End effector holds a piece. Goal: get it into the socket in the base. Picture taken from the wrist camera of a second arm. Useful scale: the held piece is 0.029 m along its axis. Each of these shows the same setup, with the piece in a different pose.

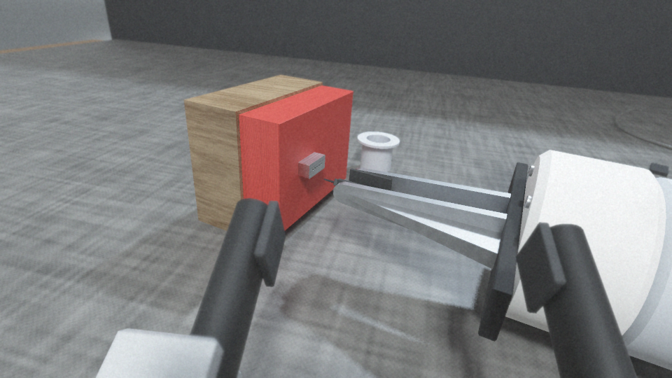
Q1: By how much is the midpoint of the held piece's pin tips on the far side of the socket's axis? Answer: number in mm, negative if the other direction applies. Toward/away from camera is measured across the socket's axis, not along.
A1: -13

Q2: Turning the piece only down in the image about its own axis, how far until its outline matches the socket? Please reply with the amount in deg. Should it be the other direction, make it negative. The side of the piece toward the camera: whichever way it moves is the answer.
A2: +30

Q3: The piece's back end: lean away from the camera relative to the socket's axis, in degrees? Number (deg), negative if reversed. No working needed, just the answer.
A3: +1

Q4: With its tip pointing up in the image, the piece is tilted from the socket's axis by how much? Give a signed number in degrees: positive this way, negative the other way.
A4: -1

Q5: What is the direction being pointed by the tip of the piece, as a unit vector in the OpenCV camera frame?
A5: [-0.90, -0.24, 0.35]

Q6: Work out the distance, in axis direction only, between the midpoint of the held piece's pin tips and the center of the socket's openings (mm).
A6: 14 mm

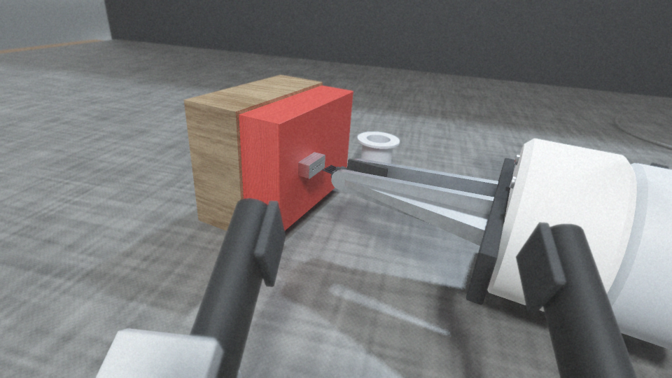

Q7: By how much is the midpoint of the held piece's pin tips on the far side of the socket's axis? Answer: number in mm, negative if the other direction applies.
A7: -4

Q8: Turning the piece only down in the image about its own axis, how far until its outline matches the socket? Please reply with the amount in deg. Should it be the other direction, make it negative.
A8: +7

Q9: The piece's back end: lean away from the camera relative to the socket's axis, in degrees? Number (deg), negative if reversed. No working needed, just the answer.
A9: +4

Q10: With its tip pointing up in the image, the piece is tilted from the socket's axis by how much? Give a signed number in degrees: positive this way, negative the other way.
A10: +7

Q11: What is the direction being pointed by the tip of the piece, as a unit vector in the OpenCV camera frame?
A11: [-0.88, -0.37, 0.30]

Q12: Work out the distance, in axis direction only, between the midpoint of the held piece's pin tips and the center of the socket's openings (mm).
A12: 8 mm

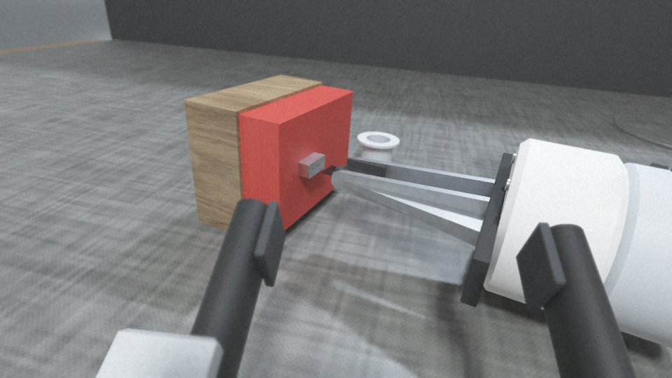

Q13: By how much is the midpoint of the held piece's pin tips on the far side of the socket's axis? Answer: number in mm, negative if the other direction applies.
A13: 0

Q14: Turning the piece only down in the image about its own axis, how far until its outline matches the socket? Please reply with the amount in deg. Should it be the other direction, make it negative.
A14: 0

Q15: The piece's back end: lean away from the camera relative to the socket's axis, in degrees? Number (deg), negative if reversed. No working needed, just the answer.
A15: 0

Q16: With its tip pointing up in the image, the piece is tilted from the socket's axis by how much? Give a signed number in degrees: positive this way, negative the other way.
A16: 0

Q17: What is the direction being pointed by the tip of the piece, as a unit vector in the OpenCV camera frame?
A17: [-0.89, -0.26, 0.37]

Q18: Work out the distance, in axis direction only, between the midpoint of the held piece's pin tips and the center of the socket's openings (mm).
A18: 6 mm
